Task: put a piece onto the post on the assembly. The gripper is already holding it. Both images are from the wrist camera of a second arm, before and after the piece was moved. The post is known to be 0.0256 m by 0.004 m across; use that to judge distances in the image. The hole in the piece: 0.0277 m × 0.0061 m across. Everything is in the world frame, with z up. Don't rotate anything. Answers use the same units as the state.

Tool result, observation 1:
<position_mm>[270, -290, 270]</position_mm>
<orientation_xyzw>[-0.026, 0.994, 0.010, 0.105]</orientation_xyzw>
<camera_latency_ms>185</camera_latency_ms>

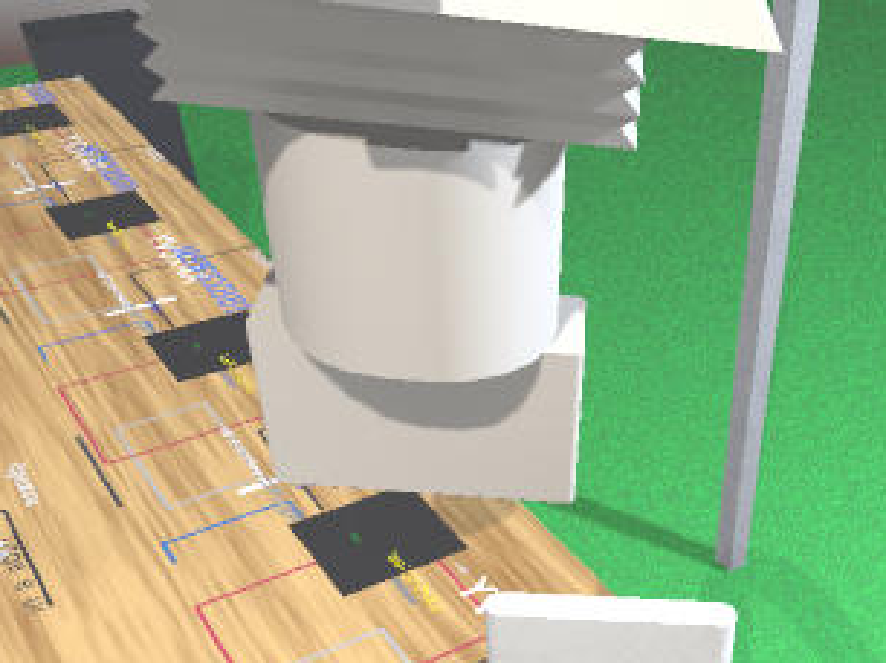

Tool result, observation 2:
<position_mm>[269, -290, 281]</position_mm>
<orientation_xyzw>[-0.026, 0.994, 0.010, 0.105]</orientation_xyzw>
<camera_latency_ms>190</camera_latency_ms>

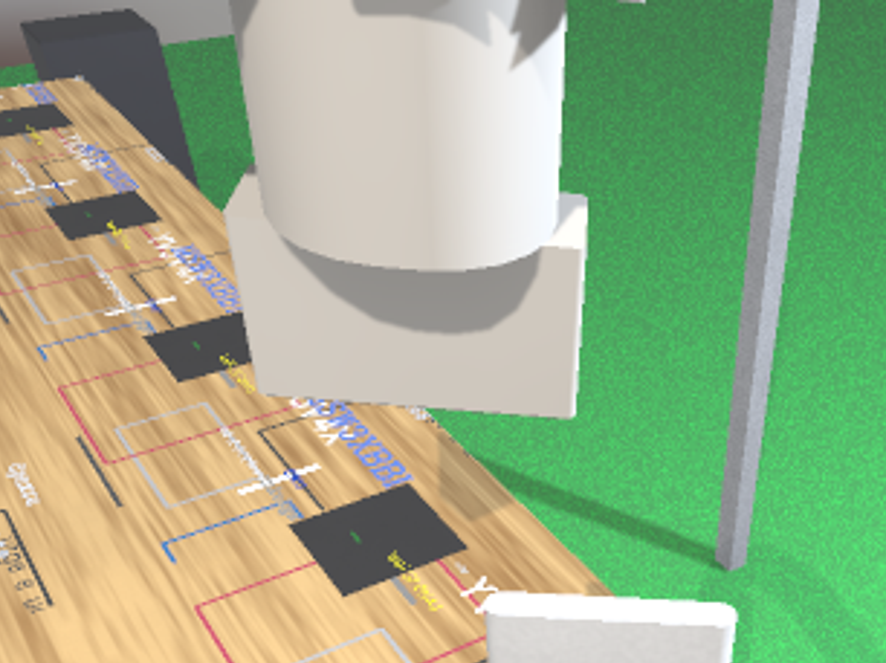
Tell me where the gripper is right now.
[269, -290, 281]

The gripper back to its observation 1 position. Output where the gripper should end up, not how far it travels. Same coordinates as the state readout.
[270, -290, 270]

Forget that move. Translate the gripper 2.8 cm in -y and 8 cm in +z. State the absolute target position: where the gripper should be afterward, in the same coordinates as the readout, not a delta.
[269, -318, 361]
